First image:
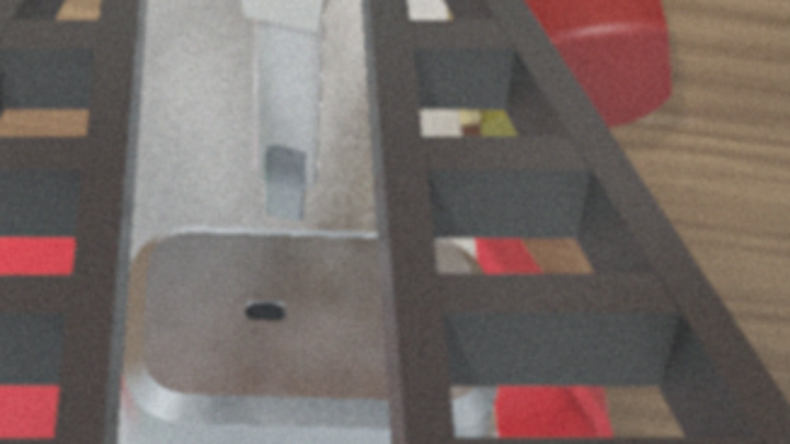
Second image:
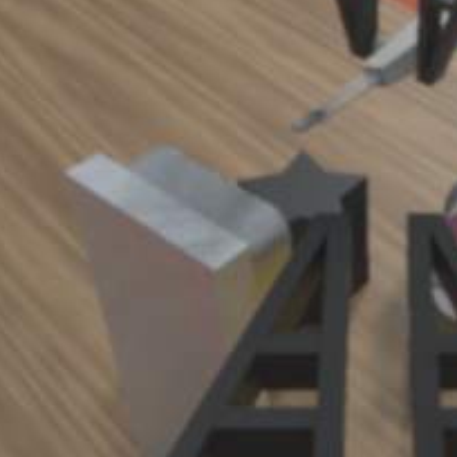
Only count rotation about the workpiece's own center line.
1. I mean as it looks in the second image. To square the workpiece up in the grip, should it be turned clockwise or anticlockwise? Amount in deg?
clockwise, 17°
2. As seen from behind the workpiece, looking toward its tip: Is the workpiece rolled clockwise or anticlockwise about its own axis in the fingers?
clockwise
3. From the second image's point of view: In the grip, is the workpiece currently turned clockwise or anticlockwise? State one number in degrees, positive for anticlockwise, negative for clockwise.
17
